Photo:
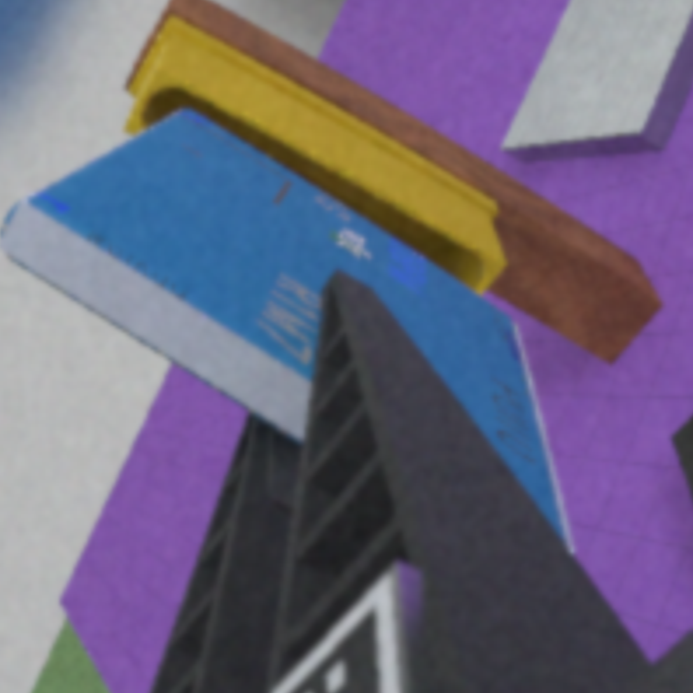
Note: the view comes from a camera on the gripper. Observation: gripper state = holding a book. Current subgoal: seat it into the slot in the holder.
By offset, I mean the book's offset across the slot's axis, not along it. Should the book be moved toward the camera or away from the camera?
away from the camera
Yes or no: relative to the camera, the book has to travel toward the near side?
No
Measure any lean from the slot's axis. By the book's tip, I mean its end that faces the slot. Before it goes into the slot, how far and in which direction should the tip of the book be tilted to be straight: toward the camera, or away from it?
14° toward the camera
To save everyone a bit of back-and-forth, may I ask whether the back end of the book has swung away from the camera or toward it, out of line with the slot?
Toward
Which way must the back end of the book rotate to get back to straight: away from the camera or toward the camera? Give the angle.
Away from the camera, 14°
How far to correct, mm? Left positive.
4.1 mm
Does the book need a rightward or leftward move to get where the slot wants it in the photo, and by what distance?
Leftward, 4.1 mm
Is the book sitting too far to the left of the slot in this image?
No
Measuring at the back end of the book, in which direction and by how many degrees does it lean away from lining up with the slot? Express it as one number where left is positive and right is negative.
+5°
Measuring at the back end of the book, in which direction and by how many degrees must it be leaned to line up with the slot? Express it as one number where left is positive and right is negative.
-5°
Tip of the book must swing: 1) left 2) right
1
